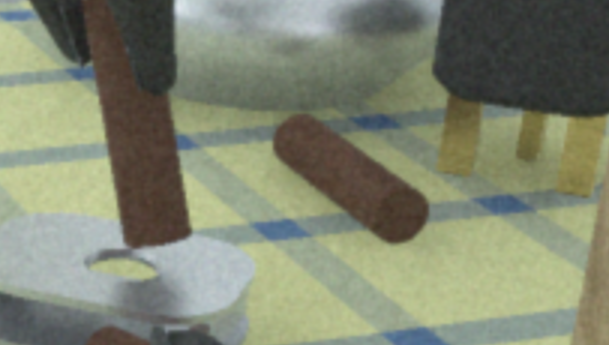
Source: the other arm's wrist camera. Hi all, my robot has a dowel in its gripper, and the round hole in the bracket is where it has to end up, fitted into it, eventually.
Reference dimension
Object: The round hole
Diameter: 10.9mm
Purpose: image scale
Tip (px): x=158, y=239
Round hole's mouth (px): x=123, y=264
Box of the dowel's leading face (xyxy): [124, 231, 192, 248]
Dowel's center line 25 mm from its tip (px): x=131, y=84
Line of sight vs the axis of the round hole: 66°
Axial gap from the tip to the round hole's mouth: 4.6 mm
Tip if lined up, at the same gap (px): x=125, y=238
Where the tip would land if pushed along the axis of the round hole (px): x=155, y=266

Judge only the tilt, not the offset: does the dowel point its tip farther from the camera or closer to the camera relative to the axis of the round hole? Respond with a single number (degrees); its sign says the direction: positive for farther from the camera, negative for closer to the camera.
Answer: -13

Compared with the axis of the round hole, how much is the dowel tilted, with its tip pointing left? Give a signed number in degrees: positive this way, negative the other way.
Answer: -14
